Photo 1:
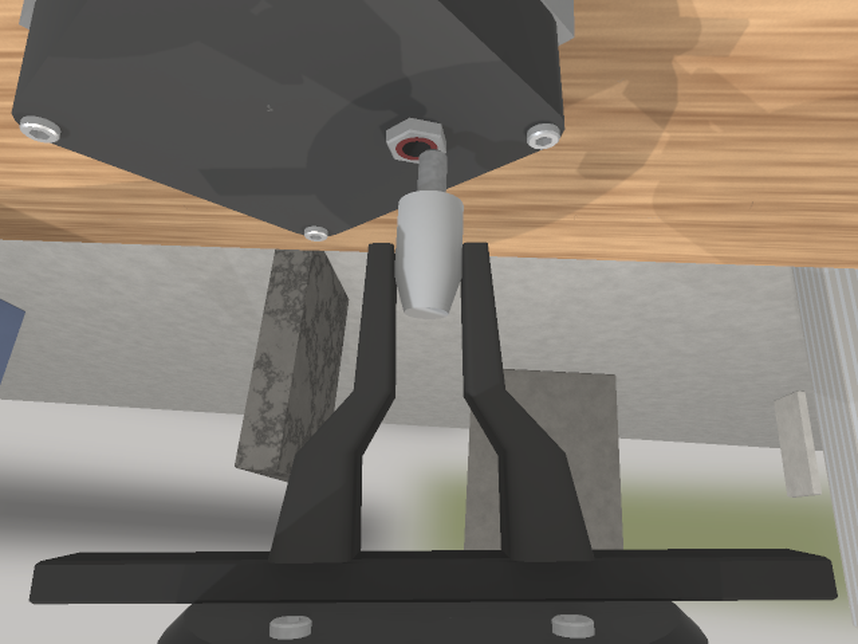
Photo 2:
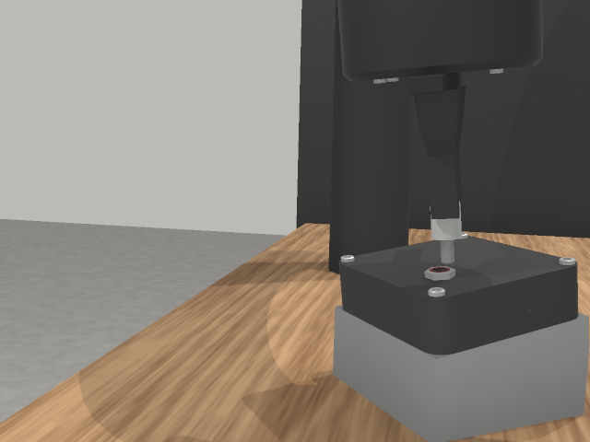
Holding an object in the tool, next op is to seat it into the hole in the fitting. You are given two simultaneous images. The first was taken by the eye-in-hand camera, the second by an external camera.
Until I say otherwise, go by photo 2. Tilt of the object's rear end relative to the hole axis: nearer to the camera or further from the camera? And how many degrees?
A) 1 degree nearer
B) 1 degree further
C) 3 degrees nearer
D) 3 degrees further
D

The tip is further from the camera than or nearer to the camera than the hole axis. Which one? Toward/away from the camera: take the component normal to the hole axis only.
nearer

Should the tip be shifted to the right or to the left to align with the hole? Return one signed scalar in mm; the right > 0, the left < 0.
-3
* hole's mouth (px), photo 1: x=416, y=149
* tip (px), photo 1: x=433, y=154
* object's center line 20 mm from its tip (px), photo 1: x=429, y=250
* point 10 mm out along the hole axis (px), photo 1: x=416, y=193
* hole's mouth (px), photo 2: x=439, y=269
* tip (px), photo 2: x=447, y=263
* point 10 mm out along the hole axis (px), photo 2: x=438, y=247
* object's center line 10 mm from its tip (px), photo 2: x=446, y=240
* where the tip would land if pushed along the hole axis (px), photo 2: x=448, y=271
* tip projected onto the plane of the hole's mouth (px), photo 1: x=433, y=138

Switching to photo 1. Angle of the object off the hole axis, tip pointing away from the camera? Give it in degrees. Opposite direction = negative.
0
